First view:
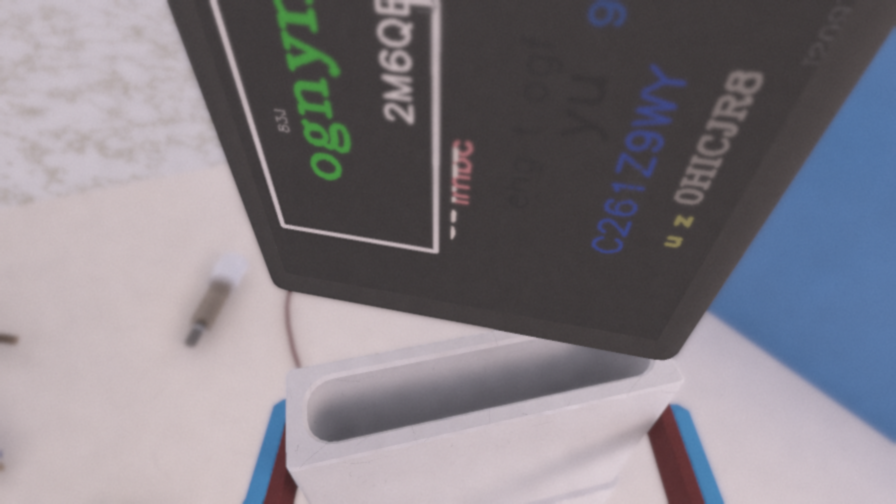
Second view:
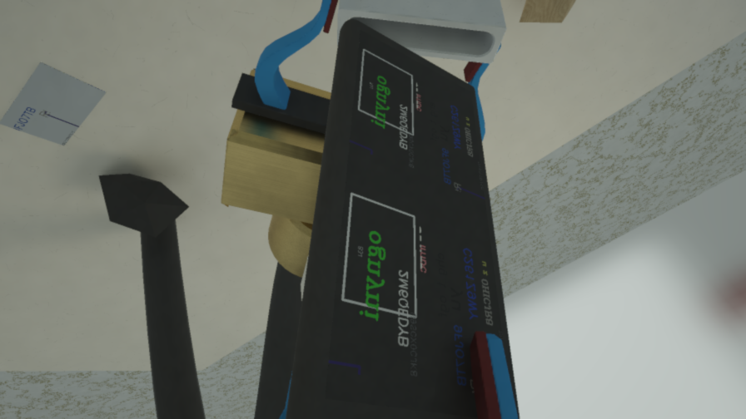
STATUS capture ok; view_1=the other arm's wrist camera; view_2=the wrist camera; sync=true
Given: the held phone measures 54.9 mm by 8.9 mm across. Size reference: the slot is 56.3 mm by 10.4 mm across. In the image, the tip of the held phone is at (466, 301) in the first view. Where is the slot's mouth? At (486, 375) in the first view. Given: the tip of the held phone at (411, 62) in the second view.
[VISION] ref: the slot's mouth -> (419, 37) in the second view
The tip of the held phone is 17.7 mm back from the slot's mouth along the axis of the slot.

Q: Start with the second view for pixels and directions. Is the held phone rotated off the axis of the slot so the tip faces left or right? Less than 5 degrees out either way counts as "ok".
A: ok
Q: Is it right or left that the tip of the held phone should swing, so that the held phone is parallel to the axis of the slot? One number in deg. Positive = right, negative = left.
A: 0
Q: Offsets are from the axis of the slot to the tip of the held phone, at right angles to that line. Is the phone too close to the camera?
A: Yes.
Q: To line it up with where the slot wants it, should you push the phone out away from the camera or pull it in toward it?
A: Push out
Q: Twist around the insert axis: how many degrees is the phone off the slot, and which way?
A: 25°, clockwise
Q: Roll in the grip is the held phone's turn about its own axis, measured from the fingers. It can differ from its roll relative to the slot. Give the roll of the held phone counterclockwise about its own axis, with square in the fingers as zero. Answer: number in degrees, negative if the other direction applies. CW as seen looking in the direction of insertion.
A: -31
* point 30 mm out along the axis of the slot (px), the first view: (505, 243)
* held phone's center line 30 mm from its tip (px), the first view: (481, 97)
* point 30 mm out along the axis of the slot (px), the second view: (421, 91)
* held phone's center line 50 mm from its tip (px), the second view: (413, 175)
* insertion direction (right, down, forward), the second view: [0.04, -0.84, 0.54]
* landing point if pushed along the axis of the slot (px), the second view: (411, 32)
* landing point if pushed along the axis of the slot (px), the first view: (461, 369)
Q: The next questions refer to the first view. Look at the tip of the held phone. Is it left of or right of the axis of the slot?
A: left
